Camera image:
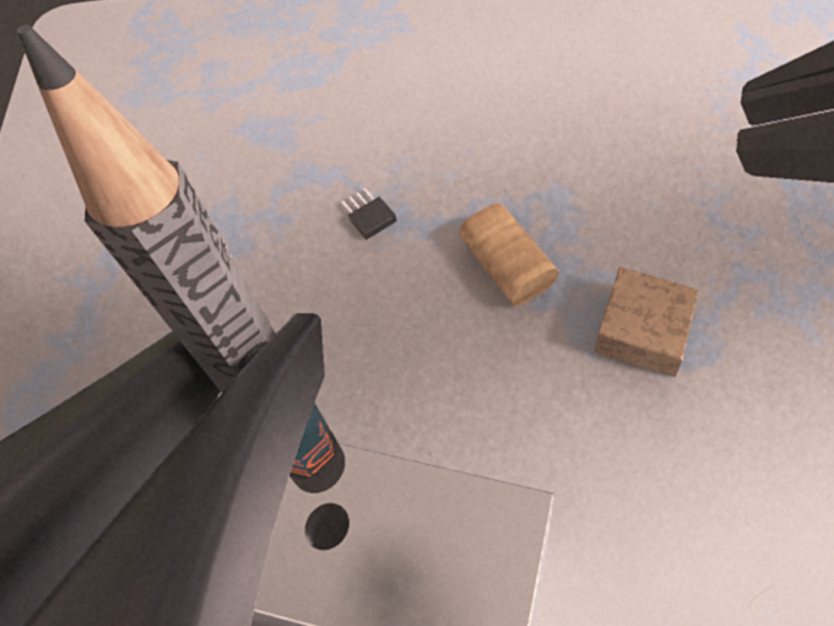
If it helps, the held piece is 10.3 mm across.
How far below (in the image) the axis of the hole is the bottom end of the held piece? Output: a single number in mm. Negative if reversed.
0.1
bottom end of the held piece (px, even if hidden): (319, 467)
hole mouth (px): (327, 526)
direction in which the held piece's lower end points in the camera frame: [0.00, 0.62, 0.78]
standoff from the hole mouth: 44.3 mm
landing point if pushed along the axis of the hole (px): (359, 526)
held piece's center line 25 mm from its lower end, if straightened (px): (287, 418)
